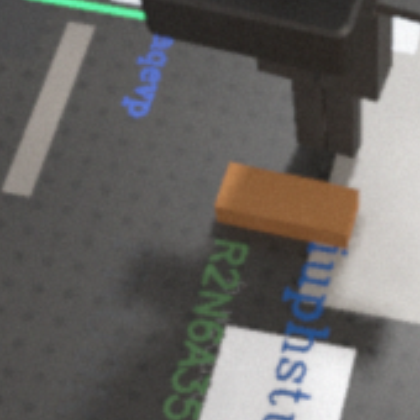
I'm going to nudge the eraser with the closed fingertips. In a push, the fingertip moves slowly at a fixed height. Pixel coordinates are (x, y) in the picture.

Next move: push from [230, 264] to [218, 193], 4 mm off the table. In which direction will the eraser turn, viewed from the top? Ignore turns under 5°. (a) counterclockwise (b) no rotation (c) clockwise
c
